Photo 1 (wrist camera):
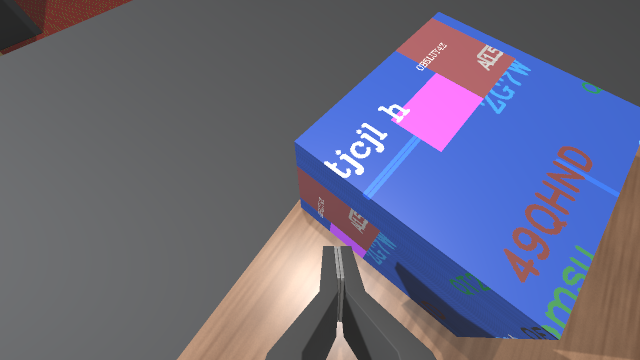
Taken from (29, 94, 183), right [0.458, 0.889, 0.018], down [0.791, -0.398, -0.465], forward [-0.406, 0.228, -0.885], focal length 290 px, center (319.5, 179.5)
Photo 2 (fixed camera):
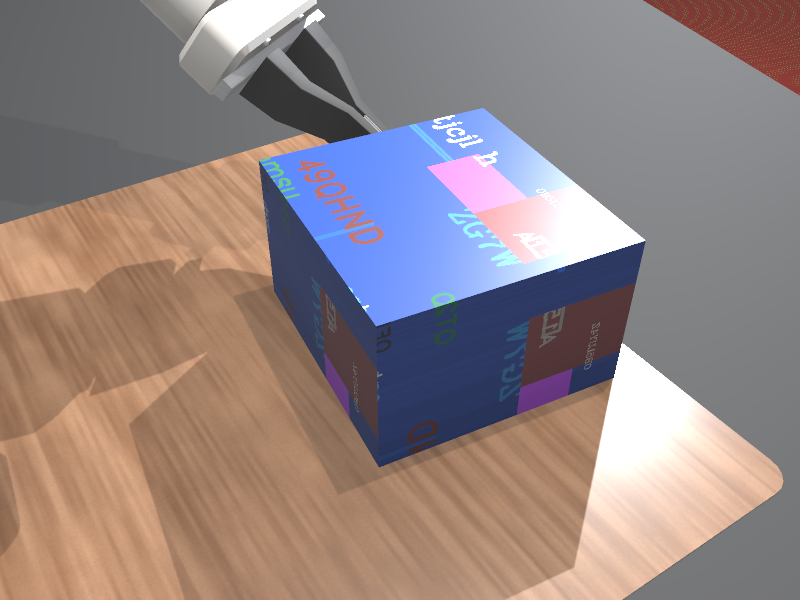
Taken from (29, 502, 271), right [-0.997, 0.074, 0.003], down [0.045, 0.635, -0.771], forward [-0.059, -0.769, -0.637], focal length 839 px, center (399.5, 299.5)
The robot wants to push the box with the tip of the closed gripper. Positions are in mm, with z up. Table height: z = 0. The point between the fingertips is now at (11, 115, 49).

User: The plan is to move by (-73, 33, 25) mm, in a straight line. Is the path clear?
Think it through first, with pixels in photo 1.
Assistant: Path of the gripper's tip: (336, 267) to (327, 94)
Height above the table: 49 mm to 74 mm
After 22 mm, a finger hits the box at (347, 196).
Answer: No.

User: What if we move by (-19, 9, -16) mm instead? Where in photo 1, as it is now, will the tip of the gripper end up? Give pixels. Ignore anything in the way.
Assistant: (331, 232)

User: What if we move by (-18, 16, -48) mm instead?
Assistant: (339, 245)
